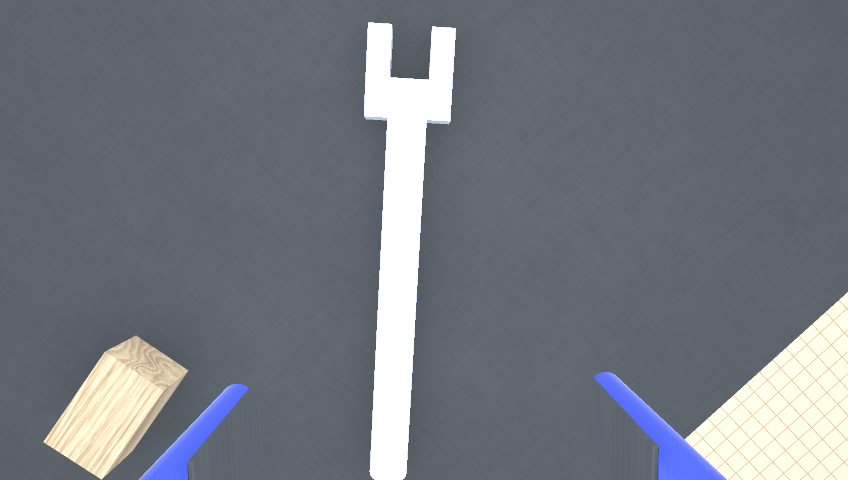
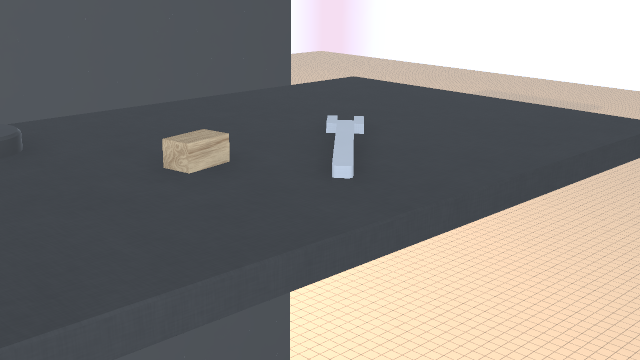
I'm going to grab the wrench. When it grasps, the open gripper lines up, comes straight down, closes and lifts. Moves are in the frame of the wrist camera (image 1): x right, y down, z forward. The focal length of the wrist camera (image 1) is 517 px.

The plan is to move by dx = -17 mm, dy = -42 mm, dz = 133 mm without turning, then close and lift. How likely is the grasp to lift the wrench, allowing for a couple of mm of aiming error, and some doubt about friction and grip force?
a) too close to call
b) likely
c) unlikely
c
